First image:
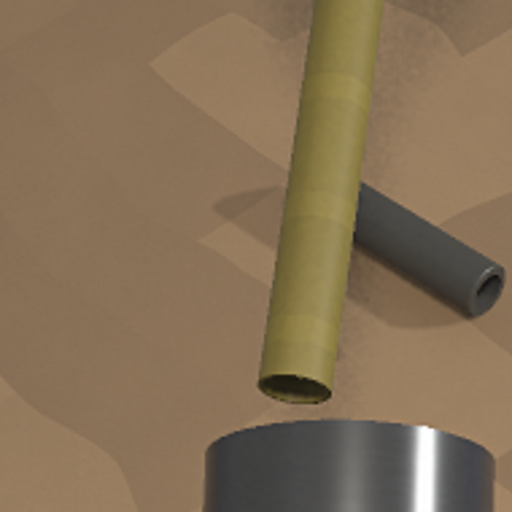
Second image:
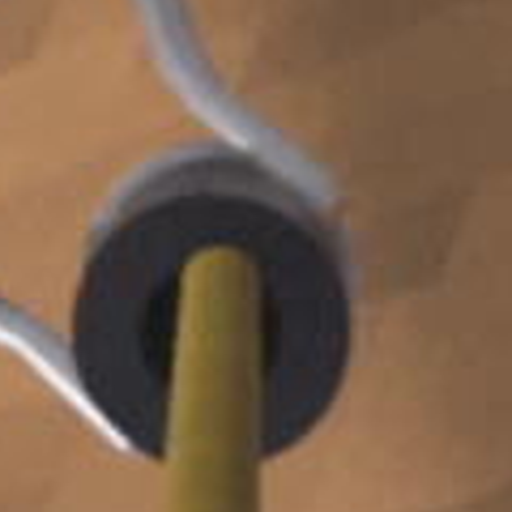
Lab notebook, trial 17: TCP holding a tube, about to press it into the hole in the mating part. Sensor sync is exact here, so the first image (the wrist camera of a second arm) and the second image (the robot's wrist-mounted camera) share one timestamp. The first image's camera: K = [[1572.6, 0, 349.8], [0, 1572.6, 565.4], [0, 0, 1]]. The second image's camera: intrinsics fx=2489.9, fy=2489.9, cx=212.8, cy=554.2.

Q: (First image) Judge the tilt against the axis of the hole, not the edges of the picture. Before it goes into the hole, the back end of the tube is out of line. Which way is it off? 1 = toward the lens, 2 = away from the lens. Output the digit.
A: 2
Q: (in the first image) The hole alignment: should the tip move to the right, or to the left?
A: Right
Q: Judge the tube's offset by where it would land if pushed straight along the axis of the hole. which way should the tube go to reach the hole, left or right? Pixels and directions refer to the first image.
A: right
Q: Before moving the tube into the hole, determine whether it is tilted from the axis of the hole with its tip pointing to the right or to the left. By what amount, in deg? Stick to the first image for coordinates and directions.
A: 5° left
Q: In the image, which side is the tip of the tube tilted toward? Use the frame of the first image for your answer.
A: Left
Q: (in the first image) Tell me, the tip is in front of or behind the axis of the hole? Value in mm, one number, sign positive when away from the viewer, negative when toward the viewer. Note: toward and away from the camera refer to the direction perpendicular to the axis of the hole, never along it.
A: -2.3
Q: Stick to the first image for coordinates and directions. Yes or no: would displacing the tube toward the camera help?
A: No
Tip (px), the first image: (294, 389)
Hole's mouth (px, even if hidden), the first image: (350, 462)
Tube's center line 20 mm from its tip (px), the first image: (324, 178)
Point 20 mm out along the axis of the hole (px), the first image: (357, 240)
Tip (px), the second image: (221, 282)
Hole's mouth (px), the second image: (211, 334)
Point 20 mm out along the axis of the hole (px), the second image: (204, 376)
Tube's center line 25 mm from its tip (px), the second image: (217, 371)
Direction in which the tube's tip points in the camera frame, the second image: [0.02, -0.37, 0.93]
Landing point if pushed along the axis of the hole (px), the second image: (222, 273)
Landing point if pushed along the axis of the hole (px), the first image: (292, 452)
